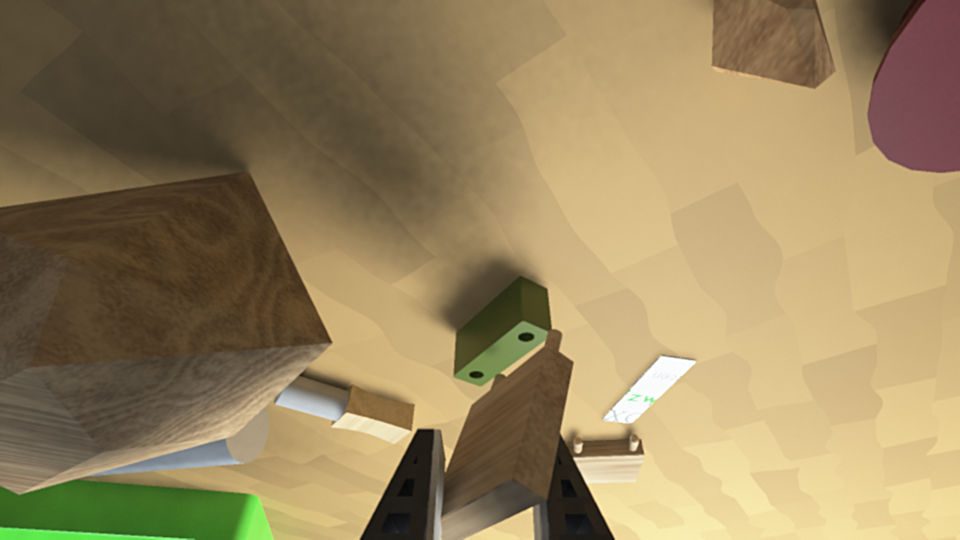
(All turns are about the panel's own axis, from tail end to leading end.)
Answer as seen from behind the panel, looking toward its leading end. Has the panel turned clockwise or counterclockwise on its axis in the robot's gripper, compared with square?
clockwise
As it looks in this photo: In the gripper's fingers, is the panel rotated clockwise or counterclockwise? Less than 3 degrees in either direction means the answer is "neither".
clockwise
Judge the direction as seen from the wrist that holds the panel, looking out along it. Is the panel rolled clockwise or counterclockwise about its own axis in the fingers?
clockwise
